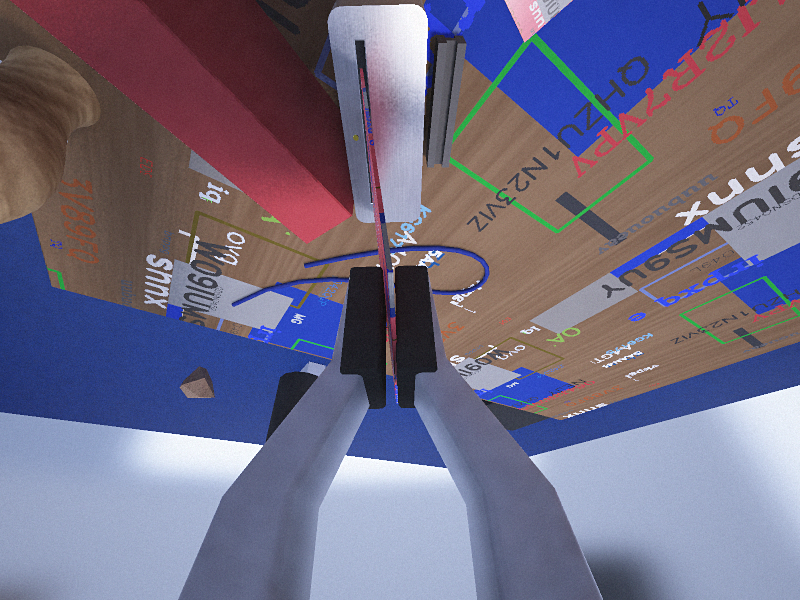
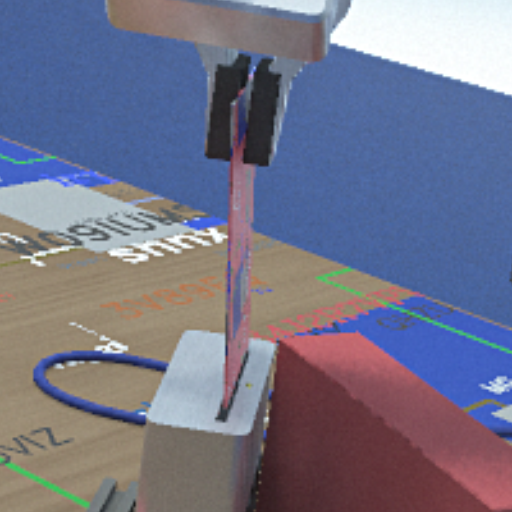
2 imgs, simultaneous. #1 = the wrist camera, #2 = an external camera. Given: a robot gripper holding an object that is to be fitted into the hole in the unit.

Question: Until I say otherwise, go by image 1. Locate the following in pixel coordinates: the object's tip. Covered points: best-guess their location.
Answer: (369, 153)
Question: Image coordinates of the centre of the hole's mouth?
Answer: (368, 137)
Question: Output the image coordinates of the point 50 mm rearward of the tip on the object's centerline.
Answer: (380, 244)
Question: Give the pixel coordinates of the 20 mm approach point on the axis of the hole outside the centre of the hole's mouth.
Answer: (365, 166)
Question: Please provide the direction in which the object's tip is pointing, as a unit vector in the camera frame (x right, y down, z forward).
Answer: [-0.12, -0.78, 0.61]
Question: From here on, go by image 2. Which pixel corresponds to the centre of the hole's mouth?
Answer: (233, 383)
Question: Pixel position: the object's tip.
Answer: (237, 374)
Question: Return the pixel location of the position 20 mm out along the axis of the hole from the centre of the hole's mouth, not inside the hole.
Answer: (242, 318)
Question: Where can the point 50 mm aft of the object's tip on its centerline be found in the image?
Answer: (241, 208)
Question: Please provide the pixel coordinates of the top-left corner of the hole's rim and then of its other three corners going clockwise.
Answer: (240, 349), (249, 350), (225, 422), (215, 420)
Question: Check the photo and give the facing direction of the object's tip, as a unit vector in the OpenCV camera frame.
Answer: [-0.04, 0.98, 0.19]
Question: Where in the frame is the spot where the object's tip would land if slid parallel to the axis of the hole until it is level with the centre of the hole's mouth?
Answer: (236, 376)
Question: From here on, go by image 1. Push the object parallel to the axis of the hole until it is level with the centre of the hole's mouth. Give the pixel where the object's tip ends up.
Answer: (369, 152)
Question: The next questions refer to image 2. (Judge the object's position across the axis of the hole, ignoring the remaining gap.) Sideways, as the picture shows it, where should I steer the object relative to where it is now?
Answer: Further left
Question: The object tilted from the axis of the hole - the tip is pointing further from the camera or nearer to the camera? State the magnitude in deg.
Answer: Nearer, 1 degree
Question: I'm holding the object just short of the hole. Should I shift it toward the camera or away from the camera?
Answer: I should shift it toward the camera.
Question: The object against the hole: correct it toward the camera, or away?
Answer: toward the camera
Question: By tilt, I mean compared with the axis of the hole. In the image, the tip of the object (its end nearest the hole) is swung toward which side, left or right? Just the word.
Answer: right
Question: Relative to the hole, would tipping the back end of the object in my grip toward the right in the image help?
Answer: Yes
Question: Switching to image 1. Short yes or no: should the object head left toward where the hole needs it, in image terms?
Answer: Yes
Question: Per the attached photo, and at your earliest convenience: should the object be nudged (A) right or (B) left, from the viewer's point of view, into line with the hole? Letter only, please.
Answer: B
